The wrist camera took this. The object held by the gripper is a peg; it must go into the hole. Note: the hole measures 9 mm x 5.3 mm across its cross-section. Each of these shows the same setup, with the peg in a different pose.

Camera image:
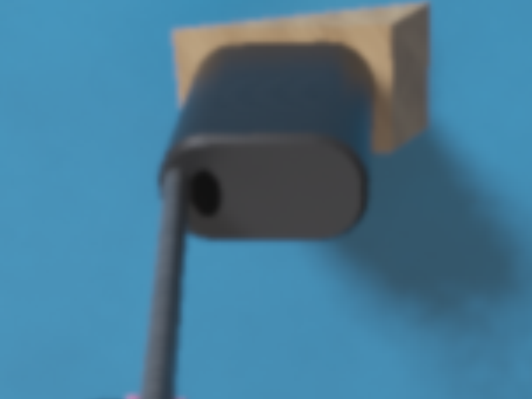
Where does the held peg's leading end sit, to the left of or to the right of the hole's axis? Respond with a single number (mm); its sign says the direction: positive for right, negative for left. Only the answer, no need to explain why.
-5
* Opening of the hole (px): (205, 193)
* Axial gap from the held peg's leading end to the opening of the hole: 0 mm

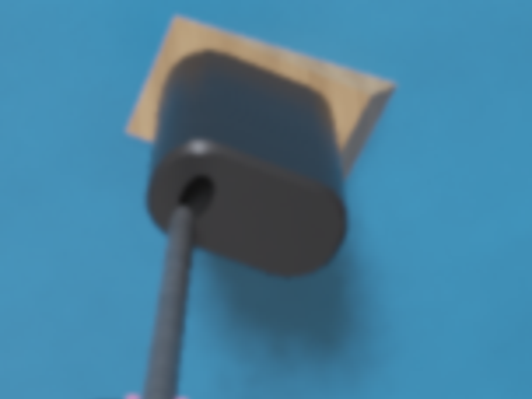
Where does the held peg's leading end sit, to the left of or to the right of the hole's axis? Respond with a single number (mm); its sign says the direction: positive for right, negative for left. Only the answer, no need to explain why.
-2
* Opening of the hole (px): (196, 197)
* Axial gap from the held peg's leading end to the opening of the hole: 1 mm

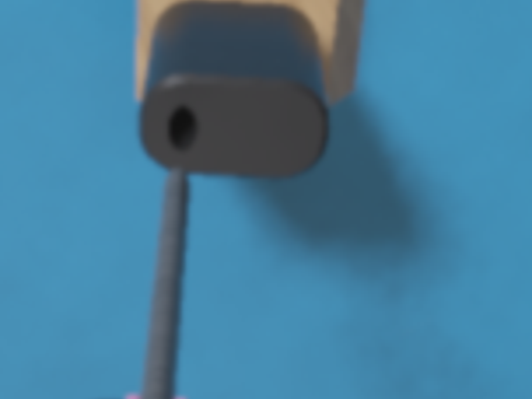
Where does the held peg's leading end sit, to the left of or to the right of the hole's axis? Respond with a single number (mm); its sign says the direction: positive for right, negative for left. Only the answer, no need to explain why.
0
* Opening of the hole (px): (182, 128)
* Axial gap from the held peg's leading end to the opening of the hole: 22 mm

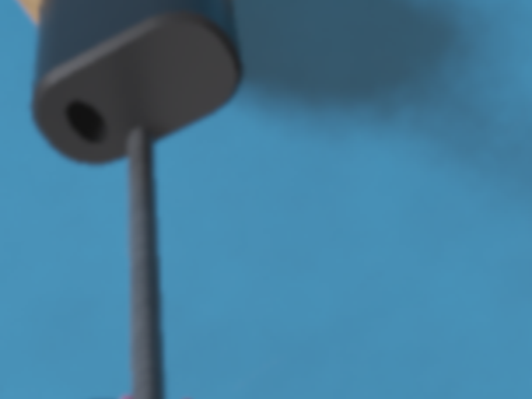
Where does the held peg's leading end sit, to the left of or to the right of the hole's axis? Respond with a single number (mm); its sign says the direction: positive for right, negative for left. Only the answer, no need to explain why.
8
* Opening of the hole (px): (86, 122)
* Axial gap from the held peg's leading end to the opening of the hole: 2 mm

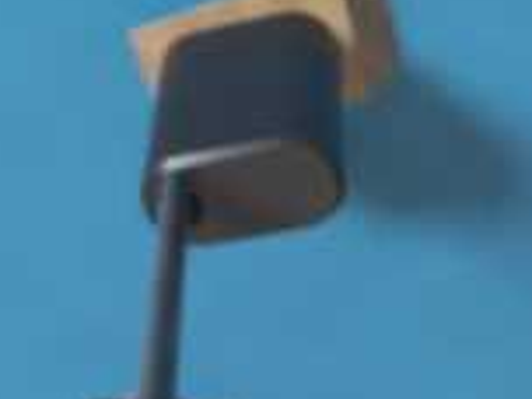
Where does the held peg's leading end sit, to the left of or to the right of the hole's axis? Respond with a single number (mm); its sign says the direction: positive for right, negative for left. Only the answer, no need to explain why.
-2
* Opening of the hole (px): (189, 208)
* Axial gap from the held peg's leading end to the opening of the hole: 2 mm

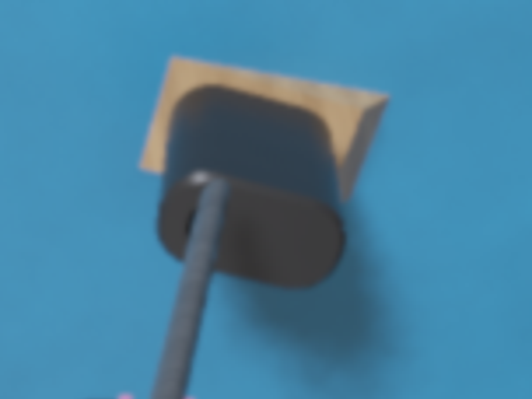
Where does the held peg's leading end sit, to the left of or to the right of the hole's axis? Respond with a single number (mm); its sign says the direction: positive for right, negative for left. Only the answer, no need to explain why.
2
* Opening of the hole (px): (201, 224)
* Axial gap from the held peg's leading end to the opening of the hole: 13 mm

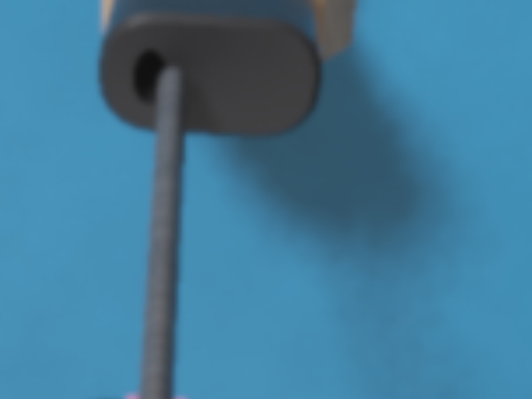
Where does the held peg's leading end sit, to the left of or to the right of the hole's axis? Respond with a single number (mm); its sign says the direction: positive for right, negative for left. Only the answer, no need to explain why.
4
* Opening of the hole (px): (149, 77)
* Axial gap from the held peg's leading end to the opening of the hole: 3 mm

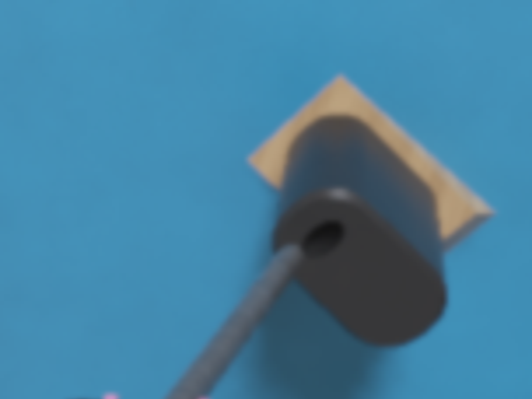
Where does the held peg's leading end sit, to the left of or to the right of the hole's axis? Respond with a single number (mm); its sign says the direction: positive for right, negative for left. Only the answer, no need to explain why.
-6
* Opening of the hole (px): (322, 239)
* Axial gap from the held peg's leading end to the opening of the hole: 11 mm
